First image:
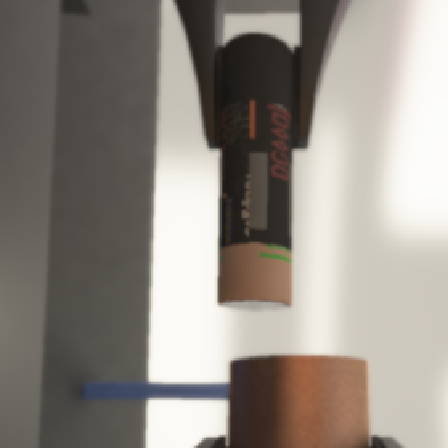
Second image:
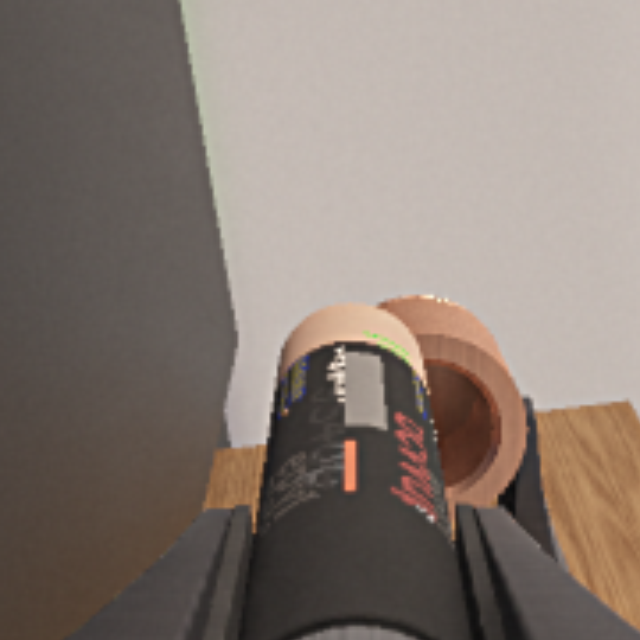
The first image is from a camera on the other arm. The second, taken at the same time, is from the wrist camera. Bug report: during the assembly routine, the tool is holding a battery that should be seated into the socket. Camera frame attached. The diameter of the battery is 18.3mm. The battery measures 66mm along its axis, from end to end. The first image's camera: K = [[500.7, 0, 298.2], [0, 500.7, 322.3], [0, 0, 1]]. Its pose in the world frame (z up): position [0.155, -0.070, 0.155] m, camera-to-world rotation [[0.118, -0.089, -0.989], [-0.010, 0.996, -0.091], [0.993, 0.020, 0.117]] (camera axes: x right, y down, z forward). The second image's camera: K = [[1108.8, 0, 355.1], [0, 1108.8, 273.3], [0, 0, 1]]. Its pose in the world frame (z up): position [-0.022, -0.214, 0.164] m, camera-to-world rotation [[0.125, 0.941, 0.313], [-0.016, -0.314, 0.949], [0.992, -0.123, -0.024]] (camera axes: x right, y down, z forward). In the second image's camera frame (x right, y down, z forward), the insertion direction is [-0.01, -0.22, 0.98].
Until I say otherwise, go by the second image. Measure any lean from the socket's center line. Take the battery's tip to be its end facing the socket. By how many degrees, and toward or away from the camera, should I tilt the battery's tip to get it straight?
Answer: 5 degrees, away from the camera.

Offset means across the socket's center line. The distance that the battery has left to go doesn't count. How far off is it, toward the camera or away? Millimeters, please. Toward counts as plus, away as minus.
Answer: +15 mm

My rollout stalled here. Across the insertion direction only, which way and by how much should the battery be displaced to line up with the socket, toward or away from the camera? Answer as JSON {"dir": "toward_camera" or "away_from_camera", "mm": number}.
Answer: {"dir": "away_from_camera", "mm": 15}
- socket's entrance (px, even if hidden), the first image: (298, 363)
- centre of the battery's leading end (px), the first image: (254, 306)
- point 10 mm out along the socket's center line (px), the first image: (298, 316)
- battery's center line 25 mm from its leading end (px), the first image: (255, 206)
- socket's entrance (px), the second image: (426, 431)
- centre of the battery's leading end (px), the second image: (350, 370)
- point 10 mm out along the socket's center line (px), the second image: (431, 457)
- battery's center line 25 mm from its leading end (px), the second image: (351, 462)
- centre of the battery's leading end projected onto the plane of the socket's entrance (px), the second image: (350, 336)
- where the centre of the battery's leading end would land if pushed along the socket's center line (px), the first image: (253, 370)

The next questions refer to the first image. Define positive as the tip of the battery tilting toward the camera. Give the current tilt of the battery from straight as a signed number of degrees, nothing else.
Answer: -5
